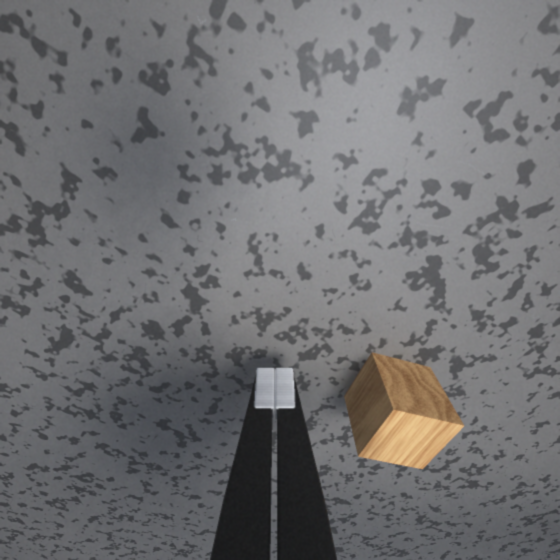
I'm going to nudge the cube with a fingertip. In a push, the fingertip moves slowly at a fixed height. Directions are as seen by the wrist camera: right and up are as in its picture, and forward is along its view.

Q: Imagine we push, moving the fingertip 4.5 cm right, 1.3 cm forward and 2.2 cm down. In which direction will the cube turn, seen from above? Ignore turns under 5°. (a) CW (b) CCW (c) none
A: b

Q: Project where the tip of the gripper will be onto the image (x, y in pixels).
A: [366, 410]

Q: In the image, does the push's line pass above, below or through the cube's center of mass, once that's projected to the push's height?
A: Below it
